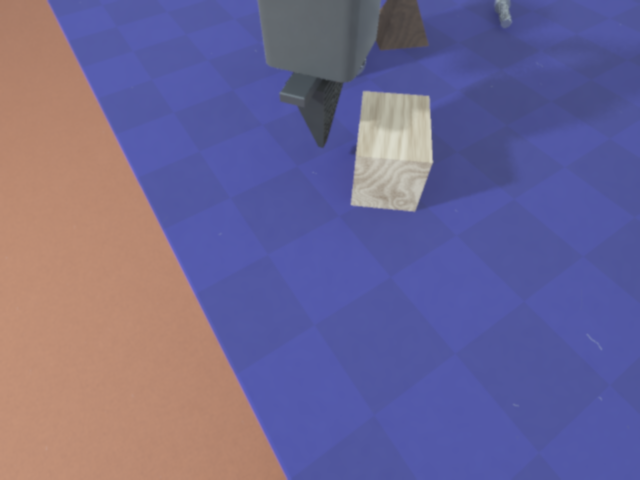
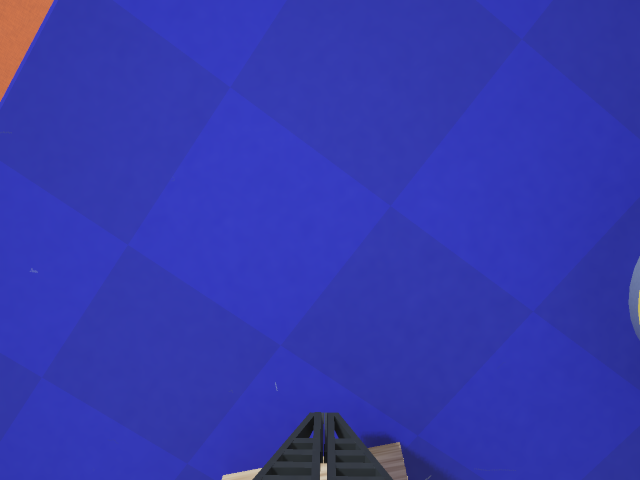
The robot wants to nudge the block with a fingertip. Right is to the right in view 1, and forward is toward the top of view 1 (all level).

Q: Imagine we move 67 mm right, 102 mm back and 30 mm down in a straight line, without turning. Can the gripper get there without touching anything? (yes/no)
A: no
